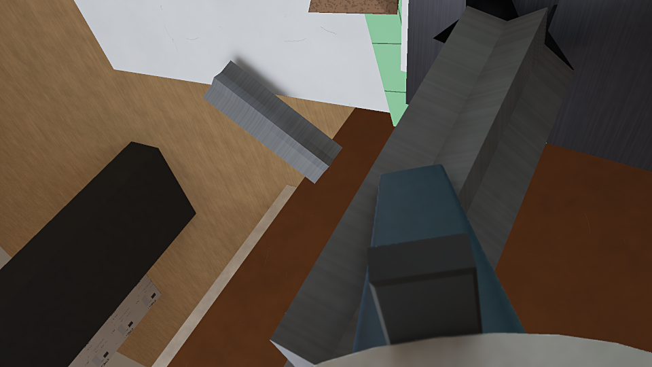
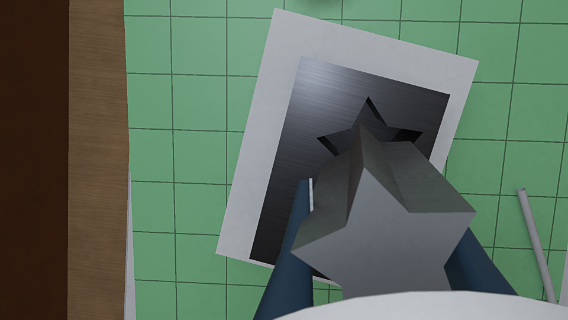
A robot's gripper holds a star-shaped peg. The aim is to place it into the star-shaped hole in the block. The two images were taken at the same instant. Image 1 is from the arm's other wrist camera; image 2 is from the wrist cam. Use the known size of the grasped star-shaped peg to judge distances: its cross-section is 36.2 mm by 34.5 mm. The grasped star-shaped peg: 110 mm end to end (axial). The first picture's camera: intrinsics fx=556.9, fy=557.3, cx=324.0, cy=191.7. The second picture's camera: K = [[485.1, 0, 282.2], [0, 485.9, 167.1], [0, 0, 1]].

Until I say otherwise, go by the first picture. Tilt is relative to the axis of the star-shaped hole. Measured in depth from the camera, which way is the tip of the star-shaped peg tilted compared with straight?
Toward the camera
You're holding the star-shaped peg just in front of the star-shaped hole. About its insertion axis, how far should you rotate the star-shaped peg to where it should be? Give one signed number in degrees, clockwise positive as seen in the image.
+12°
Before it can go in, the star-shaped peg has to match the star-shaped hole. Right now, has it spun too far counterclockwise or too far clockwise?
counterclockwise
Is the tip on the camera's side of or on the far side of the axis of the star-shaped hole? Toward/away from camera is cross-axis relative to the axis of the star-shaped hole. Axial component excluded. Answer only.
Camera's side
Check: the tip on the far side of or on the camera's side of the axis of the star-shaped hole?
Camera's side
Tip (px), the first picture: (509, 51)
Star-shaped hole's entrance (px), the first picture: (503, 33)
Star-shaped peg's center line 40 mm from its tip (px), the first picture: (462, 147)
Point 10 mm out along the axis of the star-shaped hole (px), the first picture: (493, 51)
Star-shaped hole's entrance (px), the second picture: (369, 151)
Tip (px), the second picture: (369, 165)
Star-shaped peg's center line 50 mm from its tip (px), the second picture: (374, 192)
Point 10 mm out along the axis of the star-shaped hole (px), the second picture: (372, 156)
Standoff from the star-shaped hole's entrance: 8.4 mm
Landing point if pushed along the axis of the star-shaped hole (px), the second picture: (367, 161)
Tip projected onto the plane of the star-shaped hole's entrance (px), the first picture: (518, 35)
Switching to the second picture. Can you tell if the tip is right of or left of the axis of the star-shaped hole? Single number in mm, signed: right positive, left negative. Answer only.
-0.9
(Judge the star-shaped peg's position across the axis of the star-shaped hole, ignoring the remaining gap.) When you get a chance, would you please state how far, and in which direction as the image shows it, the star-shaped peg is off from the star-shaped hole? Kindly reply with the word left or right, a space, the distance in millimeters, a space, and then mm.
left 0.9 mm
